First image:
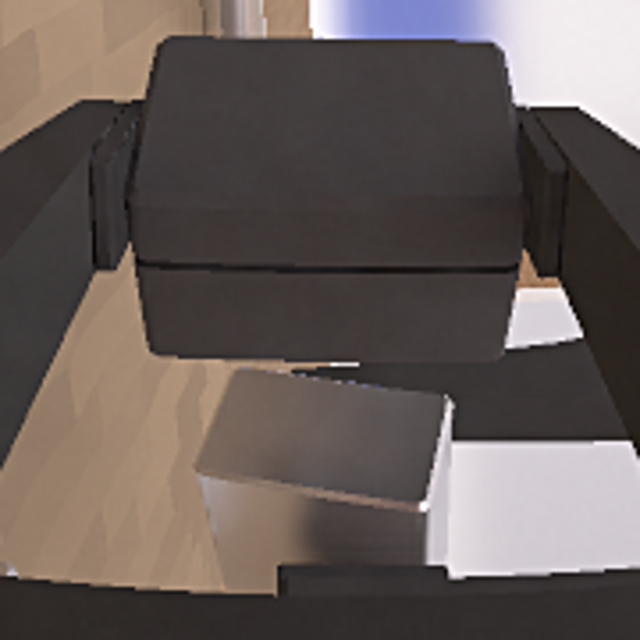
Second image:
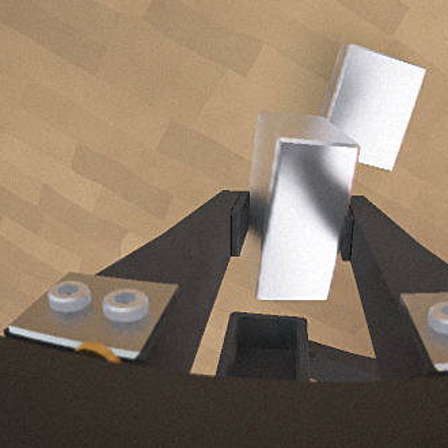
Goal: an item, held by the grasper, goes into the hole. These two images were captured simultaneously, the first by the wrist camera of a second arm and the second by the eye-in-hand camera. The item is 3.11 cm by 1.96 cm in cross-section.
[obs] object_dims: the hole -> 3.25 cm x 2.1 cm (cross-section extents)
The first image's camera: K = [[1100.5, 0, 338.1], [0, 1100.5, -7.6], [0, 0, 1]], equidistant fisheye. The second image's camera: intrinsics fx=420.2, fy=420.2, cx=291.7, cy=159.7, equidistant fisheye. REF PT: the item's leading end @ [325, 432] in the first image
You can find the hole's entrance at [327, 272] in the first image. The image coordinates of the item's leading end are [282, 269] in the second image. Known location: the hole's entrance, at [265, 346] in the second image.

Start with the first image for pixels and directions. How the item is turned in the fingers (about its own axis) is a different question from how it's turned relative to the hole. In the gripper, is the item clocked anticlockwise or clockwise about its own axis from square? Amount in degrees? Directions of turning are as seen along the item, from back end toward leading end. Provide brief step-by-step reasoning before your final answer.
Across its leading end, its midline runs from [217, 414] to [437, 448]
Square in the fingers, that would run from [212, 434] to [438, 428]
So it's rolled about 13° anticlockwise
Final answer: Anticlockwise, 13°
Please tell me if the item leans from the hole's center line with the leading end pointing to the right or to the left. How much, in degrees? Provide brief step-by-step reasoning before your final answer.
Leading end at [325, 432]
30 mm back along its center line: [337, 550]
If it were straight, that would be at [323, 540]
The difference has a component of 13.3 px to the right
At about 6.67 px/mm, that's 13.3 / 6.67 = 2.0 mm
Its back end leans asin(2.0 / 30) = 4° that way, so its leading end points to the left
Final answer: Left, 4°
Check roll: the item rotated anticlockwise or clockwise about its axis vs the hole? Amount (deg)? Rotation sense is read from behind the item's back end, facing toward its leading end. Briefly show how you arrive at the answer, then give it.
Across its leading end, its midline runs from [217, 414] to [437, 448]
Matched to the hole, that would run from [212, 433] to [438, 428]
So it's rolled about 13° anticlockwise
Final answer: Anticlockwise, 13°
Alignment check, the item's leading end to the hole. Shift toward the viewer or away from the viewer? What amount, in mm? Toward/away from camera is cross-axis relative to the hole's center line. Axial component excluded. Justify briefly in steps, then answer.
The first image: leading end at [325, 432], hole at [327, 272]
The second image: leading end at [282, 269], hole at [265, 346]
Let g be the gap along the axis, d the offset away from the first image's camera, and s the offset to the right in the first image
s ≈ 0.0 mm
In the first image it looks 21.3 mm out along the axis: 0.67 g - 0.74 d = 21.3
In the second image it looks 3.1 mm across the axis (right is positive): -1.0 d - 0.02 s = 3.1
Solving: g = 28.4 mm, d = -3.1 mm
Final answer: Away, 3.1 mm
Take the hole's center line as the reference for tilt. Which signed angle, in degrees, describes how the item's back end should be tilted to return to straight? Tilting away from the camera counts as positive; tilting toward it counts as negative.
+4°
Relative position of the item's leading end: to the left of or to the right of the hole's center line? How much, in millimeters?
0.0 mm
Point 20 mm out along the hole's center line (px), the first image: [325, 377]
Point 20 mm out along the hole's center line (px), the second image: [269, 293]
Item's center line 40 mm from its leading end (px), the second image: [303, 130]
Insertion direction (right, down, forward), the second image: [-0.08, 0.97, 0.22]
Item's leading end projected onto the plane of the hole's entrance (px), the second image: [275, 347]
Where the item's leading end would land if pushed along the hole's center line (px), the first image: [327, 292]
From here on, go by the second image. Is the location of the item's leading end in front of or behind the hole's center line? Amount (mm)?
In front, 0.1 mm
